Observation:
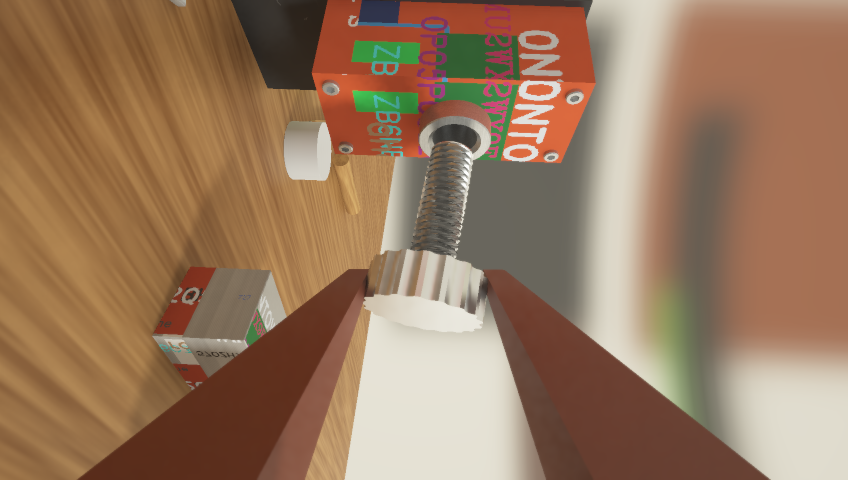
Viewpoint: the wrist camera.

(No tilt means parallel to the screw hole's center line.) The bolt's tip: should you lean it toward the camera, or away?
away

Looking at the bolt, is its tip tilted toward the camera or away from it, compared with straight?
toward

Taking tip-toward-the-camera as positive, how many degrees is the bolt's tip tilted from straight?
3 degrees

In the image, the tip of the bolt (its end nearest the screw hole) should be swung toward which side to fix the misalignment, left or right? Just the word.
left

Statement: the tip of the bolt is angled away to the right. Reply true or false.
true

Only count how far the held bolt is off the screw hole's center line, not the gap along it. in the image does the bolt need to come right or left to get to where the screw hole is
right

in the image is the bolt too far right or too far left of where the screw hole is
too far left
